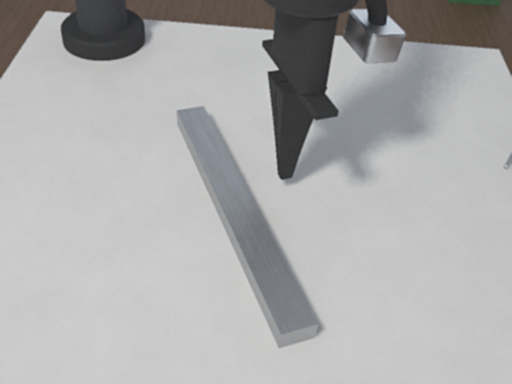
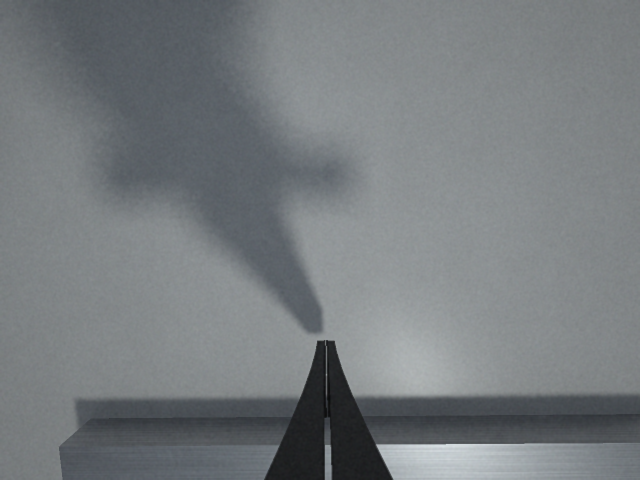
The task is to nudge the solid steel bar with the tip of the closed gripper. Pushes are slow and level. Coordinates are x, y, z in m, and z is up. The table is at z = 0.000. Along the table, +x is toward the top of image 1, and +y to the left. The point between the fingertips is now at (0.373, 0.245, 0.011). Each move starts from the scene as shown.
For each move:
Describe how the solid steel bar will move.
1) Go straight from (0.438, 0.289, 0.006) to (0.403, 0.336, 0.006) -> It slides, and turns counterclockwise by about 15° (seen from above).
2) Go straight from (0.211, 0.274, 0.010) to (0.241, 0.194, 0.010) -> It slides, and turns counterclockwise by about 25° (seen from above).
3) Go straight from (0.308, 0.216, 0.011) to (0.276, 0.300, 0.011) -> It slides, and turns clockwise by about 25° (seen from above).
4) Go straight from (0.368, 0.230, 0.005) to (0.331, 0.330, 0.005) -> It slides, and turns counterclockwise by about 25° (seen from above).
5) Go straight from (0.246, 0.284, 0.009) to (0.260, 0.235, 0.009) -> It slides, and turns counterclockwise by about 15° (seen from above).
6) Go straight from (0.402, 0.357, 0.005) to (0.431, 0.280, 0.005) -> It slides, and turns clockwise by about 20° (seen from above).
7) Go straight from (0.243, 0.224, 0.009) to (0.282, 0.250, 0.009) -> It slides along with almost no turn.
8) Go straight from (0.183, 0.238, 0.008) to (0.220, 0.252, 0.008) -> It slides along with almost no turn.
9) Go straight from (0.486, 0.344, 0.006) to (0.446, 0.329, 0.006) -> It slides along with almost no turn.
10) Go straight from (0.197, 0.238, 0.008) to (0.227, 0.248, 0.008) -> It slides along with almost no turn.
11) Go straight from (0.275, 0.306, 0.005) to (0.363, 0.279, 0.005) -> It slides along with almost no turn.
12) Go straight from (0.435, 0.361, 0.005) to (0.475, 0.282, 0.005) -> It slides, and turns clockwise by about 25° (seen from above).
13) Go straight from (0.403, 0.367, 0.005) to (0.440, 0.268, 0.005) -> It slides, and turns clockwise by about 25° (seen from above).
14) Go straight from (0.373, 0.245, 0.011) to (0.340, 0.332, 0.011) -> It slides, and turns counterclockwise by about 25° (seen from above).
